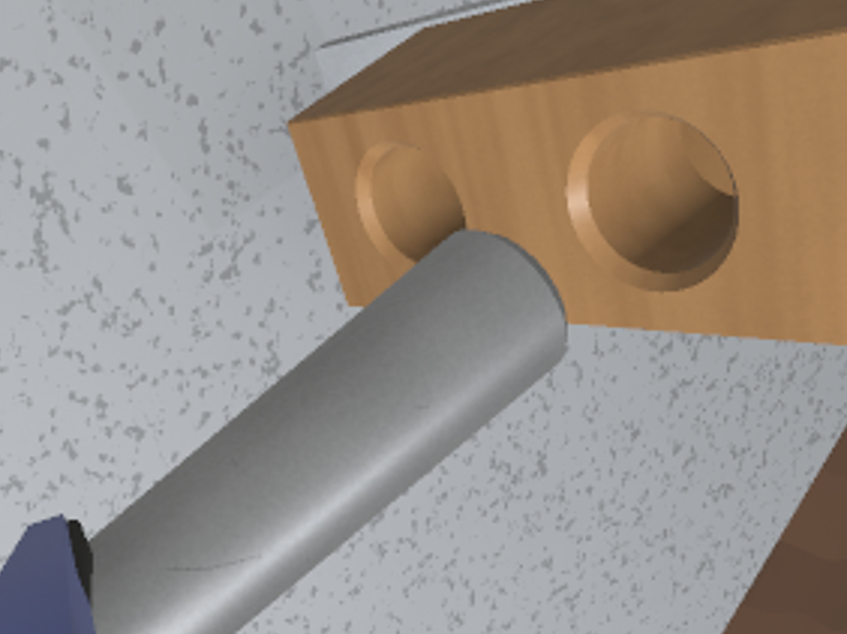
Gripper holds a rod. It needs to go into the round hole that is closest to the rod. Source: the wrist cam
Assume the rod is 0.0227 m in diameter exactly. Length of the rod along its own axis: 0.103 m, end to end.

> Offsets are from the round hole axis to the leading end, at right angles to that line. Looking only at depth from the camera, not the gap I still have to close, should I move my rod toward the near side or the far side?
Toward the far side.
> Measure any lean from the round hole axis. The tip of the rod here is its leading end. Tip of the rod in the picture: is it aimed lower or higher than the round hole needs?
higher
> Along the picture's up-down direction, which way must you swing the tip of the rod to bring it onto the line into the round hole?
Downward
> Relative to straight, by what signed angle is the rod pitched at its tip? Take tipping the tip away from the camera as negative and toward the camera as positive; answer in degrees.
+11°
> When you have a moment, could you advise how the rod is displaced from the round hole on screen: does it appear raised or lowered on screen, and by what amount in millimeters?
Raised, 1.8 mm
